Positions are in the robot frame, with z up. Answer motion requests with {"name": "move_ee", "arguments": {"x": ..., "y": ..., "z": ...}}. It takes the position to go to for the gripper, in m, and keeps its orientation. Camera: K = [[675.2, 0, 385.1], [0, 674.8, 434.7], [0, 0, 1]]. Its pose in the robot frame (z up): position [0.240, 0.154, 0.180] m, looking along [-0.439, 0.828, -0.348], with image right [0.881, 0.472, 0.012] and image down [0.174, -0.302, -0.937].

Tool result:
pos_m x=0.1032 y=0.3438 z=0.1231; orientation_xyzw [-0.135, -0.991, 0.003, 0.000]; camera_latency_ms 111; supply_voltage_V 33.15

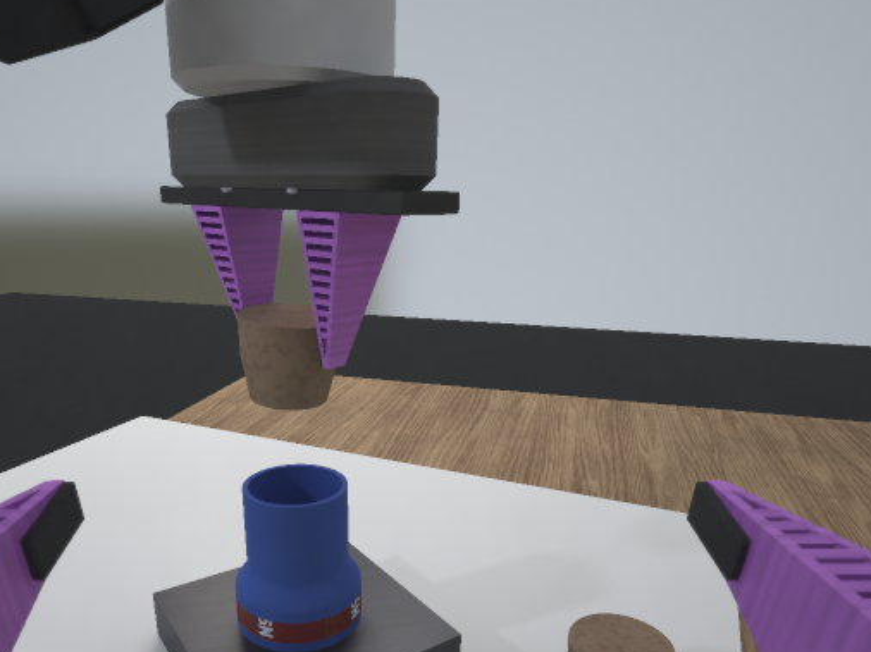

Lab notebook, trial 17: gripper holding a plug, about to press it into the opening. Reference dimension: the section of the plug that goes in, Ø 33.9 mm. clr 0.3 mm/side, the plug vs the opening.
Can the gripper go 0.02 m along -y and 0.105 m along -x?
{"name": "move_ee", "arguments": {"x": -0.0018, "y": 0.3238, "z": 0.1231}}
